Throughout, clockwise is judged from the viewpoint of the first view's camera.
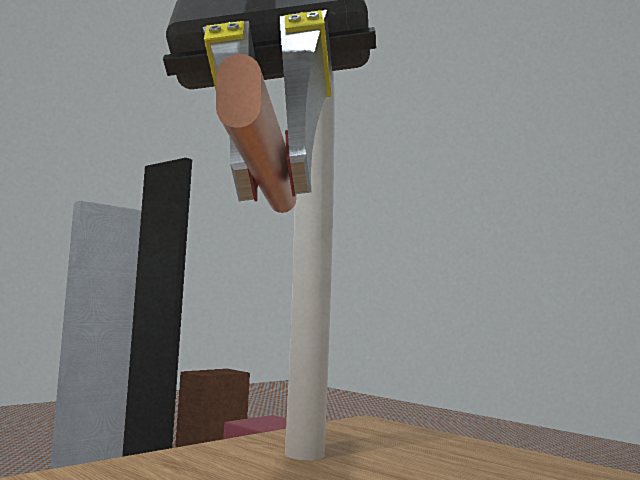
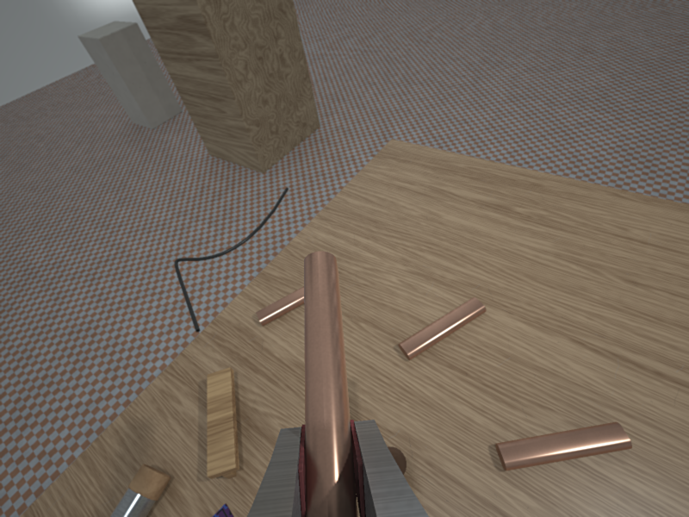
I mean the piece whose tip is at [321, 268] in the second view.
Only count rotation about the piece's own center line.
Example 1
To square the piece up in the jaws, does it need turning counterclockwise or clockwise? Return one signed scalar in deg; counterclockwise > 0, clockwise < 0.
6
